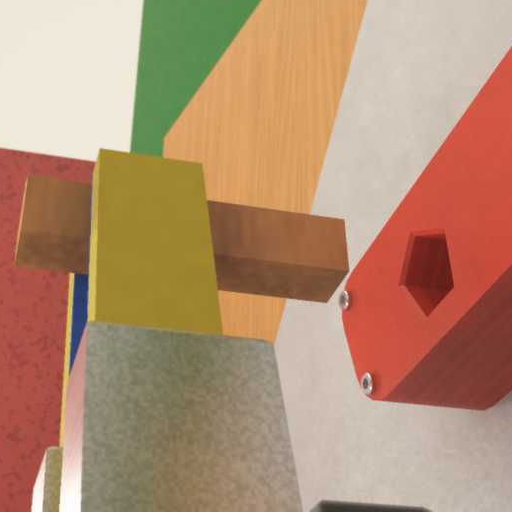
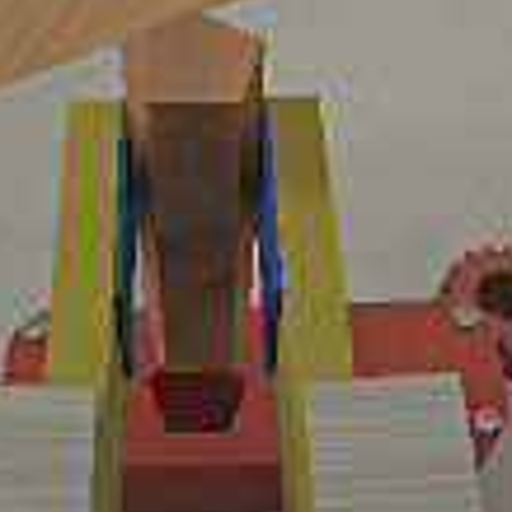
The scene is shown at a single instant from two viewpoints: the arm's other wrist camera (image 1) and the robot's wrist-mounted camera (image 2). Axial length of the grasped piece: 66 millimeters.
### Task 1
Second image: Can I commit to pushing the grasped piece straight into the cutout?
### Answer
Yes. It's lined up and straight, so guide it straight in.
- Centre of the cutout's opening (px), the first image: [425, 270]
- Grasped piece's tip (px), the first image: [329, 257]
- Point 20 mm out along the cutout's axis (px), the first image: [340, 259]
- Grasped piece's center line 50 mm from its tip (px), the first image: [98, 227]
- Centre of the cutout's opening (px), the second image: [198, 392]
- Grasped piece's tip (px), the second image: [198, 332]
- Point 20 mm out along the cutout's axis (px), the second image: [197, 339]
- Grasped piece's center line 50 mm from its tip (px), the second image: [194, 140]
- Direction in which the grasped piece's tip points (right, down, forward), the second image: [0.01, 0.72, 0.70]
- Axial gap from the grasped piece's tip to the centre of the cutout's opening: 22.4 mm
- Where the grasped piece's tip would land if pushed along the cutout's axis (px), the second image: [199, 392]
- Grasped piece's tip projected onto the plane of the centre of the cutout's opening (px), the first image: [425, 269]
